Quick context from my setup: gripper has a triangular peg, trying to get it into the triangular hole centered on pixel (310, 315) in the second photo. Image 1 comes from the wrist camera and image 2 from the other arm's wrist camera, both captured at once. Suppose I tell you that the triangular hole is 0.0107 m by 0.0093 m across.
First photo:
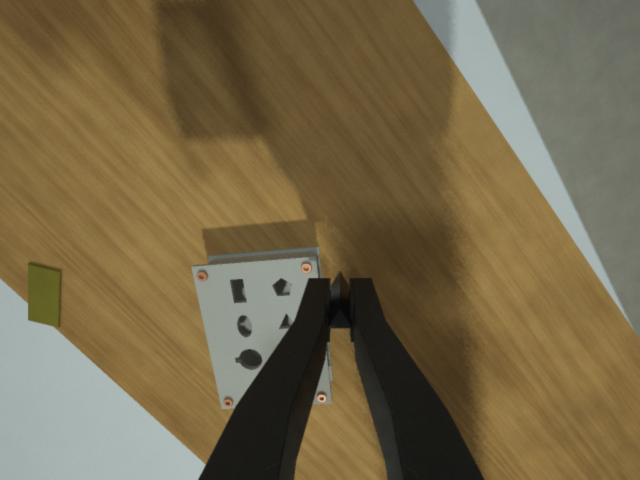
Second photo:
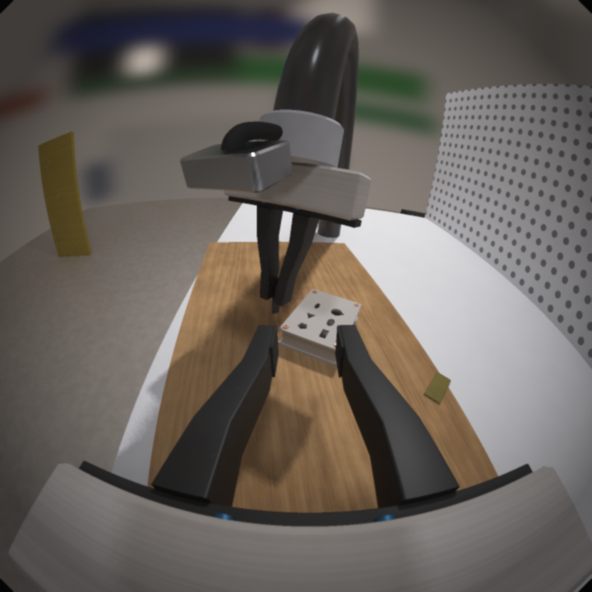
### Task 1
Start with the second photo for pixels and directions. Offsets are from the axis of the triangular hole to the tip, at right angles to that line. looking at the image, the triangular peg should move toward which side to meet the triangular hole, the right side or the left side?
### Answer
the right side
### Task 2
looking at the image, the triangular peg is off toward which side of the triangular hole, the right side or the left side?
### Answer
the left side
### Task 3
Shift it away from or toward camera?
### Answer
Away
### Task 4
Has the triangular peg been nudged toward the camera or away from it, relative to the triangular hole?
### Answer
Toward it
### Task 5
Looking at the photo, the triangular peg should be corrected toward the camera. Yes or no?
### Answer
No
